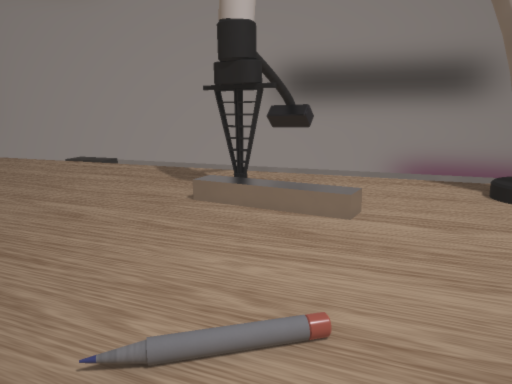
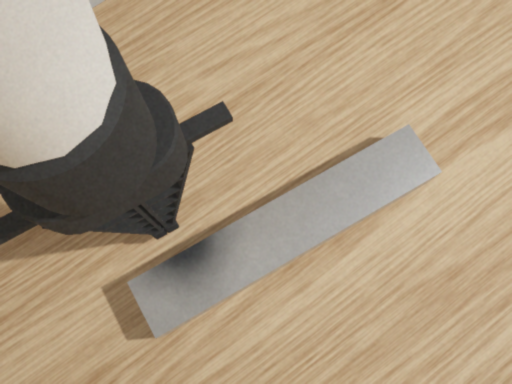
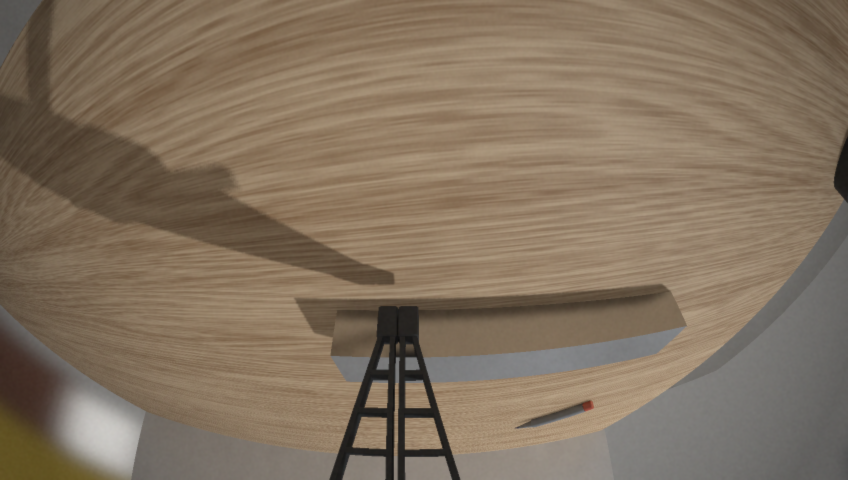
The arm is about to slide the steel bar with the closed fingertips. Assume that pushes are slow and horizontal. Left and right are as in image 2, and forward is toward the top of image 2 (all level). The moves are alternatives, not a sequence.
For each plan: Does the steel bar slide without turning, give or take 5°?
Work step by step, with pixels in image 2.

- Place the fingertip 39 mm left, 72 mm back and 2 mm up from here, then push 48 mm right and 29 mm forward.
Center of mass: [287, 229]
Path: [94, 346] to [176, 296]
The line of the push goes through the center of mass.
That leaves almost no lever to turn it.
Answer: Yes.

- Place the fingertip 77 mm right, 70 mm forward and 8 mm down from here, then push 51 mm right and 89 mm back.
Center of mass: [287, 229]
Path: [282, 130] to [362, 259]
Looking along the push, its line passes 33 mm left of the center of mass.
Pushing on the left turns it clockwise.
Answer: No.

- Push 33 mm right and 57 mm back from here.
Center of mass: [287, 229]
Path: [165, 228] to [214, 319]
Looking along the push, its line passes 68 mm right of the center of mass.
Pushing on the right turns it counterclockwise.
Answer: No.
